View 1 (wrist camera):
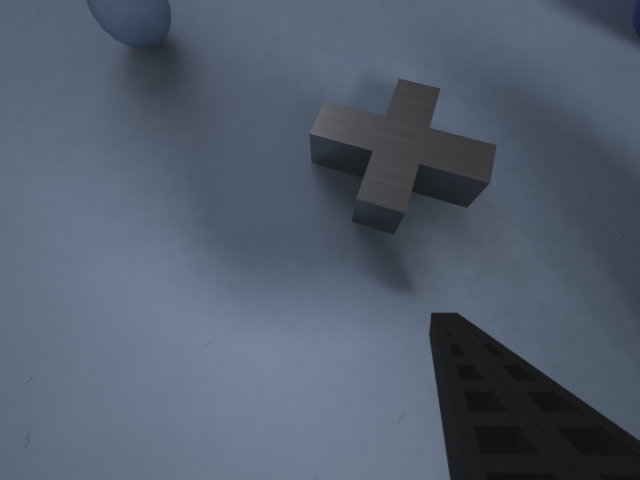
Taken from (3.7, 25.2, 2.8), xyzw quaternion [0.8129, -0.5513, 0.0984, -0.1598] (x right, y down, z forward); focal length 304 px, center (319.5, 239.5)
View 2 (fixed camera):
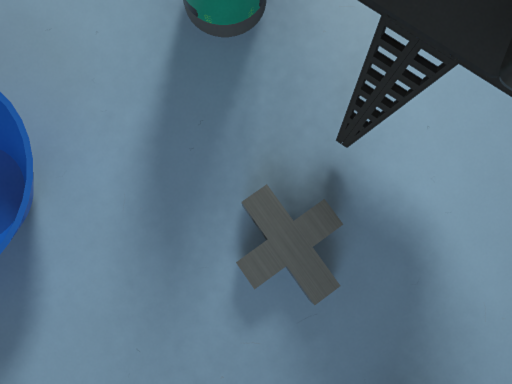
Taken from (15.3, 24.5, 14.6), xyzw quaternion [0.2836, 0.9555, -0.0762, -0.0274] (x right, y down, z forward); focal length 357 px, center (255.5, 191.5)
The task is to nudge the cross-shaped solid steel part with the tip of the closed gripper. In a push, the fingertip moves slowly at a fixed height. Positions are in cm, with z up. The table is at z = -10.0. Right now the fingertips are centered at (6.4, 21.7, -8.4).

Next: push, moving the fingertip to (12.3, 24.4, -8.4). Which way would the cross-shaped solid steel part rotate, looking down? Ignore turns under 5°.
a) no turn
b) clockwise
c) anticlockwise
a

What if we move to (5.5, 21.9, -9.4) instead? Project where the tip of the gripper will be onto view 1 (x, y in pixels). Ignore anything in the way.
(424, 346)

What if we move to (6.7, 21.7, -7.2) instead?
(459, 310)
